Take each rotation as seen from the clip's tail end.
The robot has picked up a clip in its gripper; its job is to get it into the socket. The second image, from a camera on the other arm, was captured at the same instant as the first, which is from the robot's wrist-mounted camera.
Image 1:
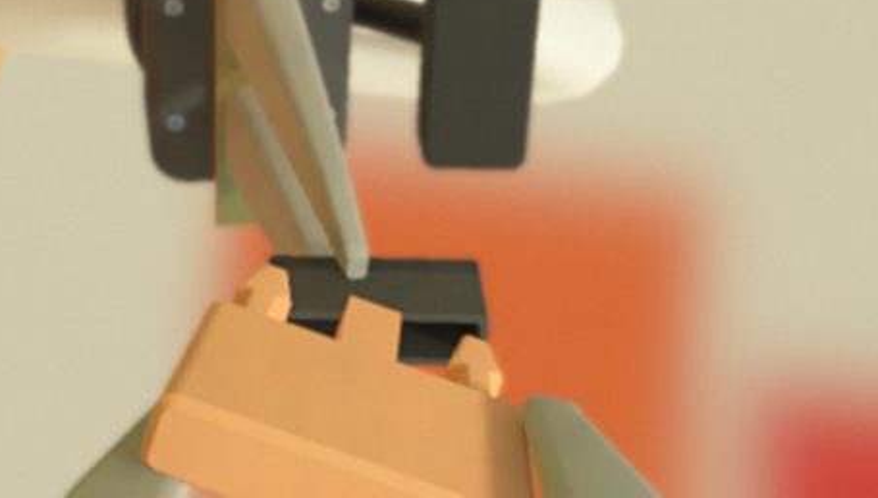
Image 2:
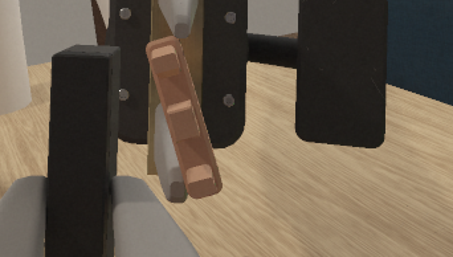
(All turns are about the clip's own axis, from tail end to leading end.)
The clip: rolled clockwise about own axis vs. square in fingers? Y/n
Yes
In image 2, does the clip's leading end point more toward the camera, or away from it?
Toward
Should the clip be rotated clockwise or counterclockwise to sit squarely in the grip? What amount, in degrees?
Counterclockwise, 18 deg
